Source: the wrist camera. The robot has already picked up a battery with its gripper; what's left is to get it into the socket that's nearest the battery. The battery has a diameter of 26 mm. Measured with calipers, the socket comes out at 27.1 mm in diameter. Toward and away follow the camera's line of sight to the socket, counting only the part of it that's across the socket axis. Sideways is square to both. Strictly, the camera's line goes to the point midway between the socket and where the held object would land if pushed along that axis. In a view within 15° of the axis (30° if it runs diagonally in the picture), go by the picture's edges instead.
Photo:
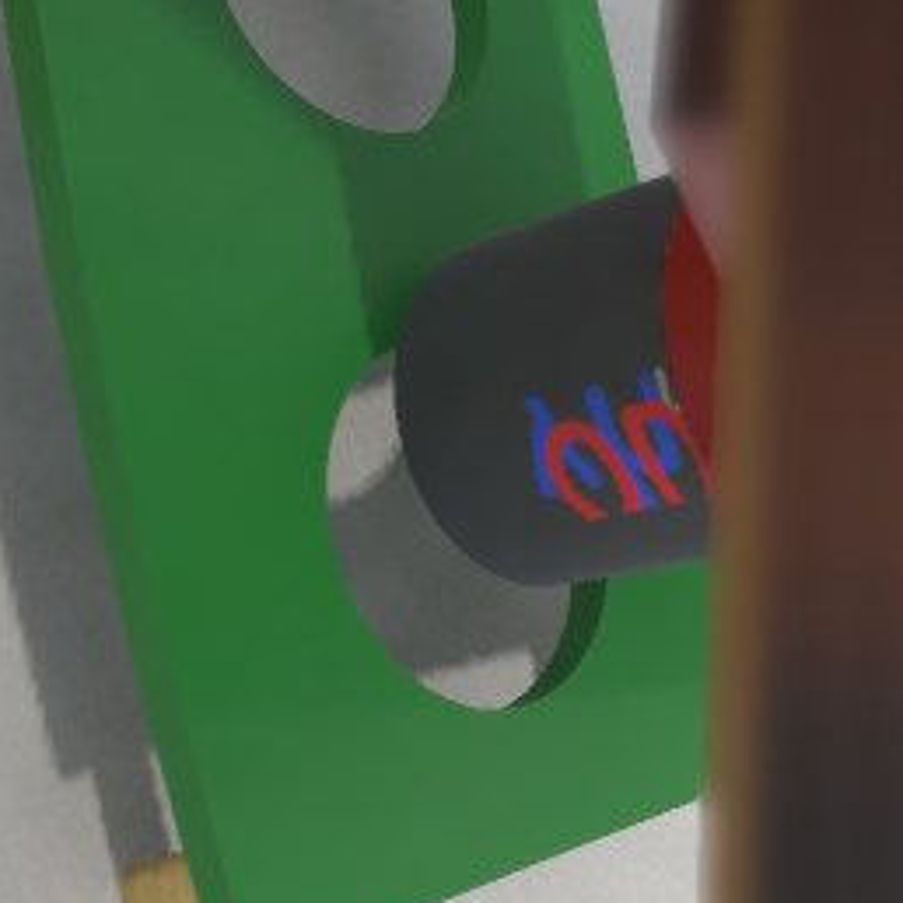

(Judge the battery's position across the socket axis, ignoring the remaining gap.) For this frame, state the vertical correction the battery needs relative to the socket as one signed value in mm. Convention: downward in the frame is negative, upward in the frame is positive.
-6.1 mm

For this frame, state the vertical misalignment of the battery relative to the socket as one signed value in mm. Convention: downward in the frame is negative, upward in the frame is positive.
+6.1 mm

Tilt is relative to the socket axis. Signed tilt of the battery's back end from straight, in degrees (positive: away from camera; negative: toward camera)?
-3°

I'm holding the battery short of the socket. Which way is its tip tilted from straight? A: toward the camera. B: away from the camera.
B

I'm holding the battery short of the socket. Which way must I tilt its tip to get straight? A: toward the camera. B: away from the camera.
A

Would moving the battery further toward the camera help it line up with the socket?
Yes

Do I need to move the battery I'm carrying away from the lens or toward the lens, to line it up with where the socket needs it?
I need to move it toward the lens.

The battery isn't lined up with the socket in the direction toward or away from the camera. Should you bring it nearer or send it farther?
Nearer

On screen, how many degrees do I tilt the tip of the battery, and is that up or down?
4°, down

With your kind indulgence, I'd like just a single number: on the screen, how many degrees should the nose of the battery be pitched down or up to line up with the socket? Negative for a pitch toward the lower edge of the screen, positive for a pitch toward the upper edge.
-4°

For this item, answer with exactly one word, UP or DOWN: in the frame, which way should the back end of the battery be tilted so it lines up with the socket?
UP
